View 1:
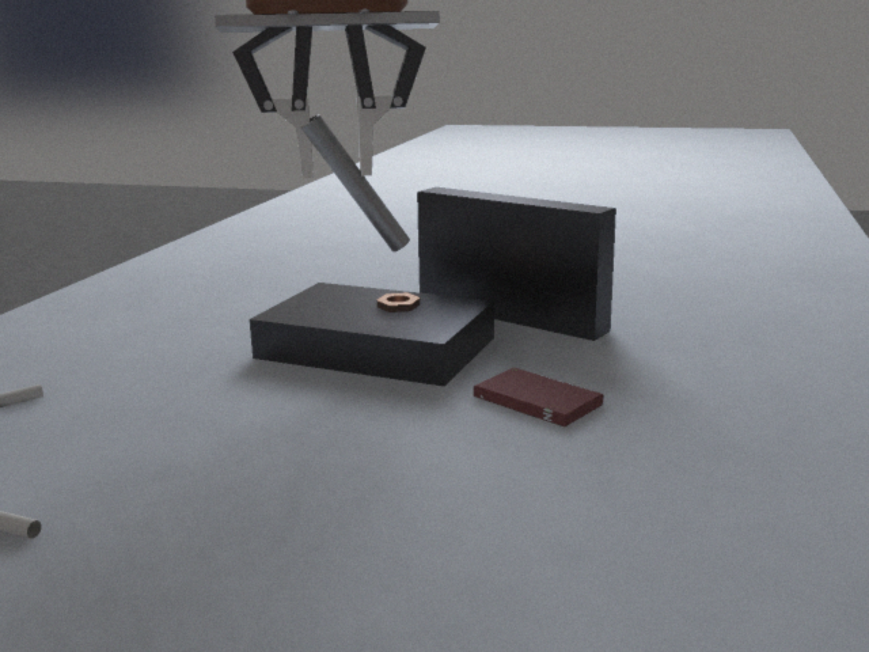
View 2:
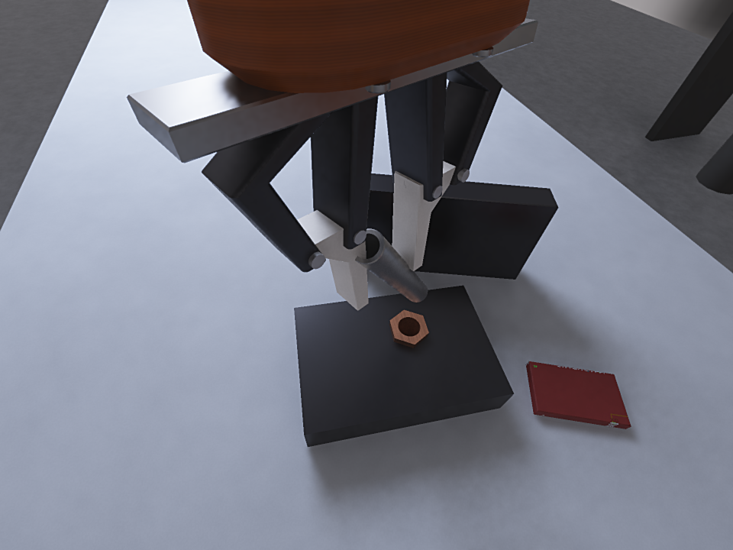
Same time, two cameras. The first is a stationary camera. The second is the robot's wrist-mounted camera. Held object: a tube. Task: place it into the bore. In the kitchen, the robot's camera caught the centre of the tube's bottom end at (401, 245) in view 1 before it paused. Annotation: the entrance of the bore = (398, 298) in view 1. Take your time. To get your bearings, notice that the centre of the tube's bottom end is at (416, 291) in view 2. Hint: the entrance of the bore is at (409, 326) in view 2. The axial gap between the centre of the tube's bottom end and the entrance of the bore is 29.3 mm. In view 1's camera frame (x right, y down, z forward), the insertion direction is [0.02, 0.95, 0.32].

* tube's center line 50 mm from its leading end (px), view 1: (346, 170)
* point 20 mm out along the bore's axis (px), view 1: (397, 263)
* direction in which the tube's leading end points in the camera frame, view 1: [0.55, 0.74, 0.39]
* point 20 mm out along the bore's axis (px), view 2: (414, 307)
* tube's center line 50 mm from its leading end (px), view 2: (392, 269)
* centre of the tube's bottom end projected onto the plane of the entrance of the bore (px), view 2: (408, 320)
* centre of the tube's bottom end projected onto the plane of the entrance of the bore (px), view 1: (402, 297)
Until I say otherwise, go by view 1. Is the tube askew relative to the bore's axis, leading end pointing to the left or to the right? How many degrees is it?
right, 33 degrees
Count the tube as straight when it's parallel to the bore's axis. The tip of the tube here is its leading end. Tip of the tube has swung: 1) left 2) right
2
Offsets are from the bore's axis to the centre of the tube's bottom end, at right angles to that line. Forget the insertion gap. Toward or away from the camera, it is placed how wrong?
Too far away from the camera
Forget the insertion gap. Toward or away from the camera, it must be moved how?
Toward the camera
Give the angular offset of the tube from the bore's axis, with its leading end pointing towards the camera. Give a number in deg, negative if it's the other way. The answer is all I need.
-8
